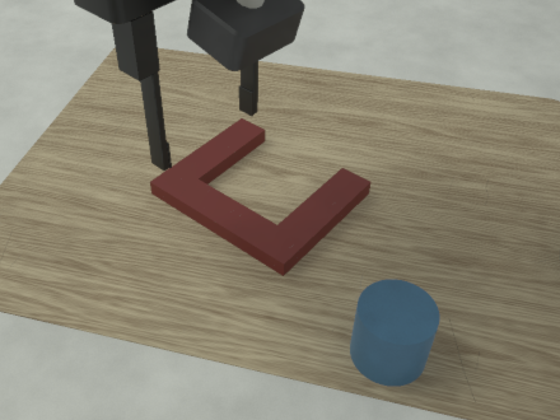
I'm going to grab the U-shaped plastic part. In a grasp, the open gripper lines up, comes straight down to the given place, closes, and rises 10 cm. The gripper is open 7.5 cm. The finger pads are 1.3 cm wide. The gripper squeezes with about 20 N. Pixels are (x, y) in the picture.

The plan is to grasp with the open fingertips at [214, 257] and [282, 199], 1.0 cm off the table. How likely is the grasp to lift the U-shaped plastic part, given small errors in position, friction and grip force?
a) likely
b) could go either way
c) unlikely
b
